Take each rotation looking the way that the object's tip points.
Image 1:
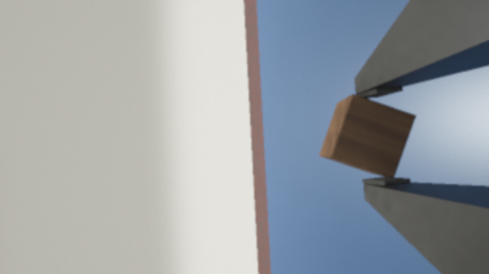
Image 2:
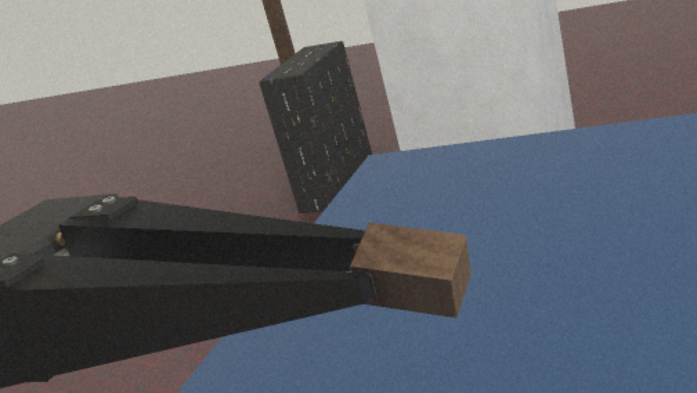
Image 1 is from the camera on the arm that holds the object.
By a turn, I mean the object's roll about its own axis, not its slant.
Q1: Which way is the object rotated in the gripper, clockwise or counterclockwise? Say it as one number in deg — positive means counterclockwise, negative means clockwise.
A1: -24
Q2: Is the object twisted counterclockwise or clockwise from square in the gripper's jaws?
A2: clockwise
